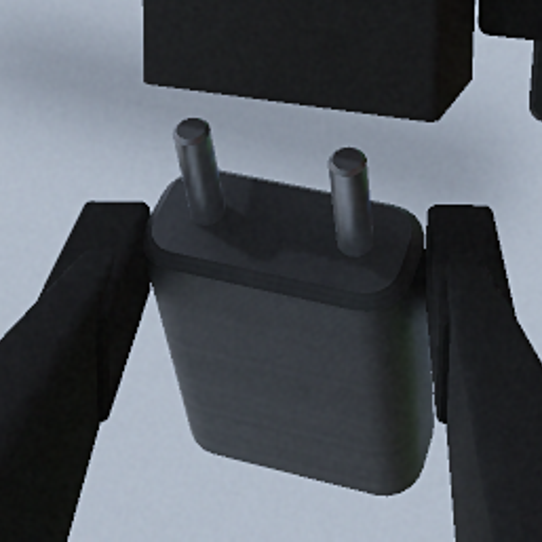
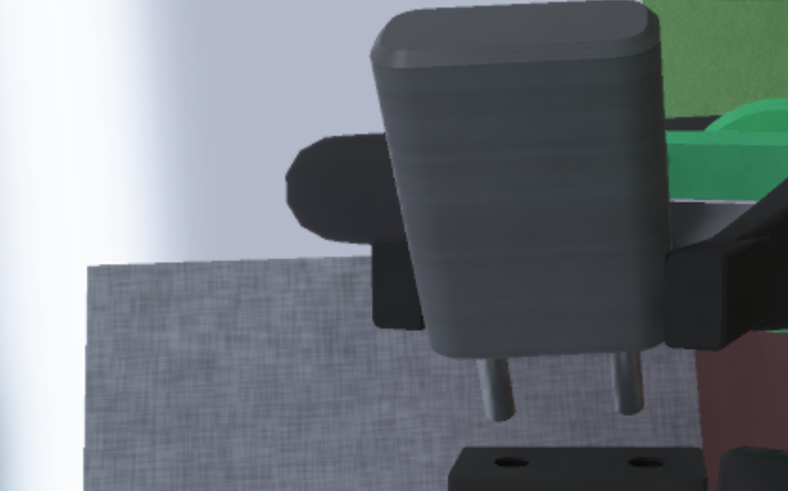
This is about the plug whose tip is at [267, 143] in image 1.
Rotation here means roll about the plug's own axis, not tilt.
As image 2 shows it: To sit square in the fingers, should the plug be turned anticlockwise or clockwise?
clockwise
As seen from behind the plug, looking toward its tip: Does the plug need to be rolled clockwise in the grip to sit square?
yes
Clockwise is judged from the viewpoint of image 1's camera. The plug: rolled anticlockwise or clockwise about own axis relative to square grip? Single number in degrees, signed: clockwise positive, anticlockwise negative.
+17
